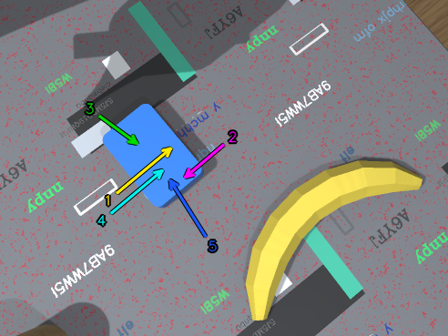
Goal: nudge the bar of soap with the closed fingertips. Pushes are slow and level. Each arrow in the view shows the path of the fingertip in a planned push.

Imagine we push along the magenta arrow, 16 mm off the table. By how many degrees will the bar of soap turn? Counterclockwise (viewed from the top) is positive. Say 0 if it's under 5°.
-18
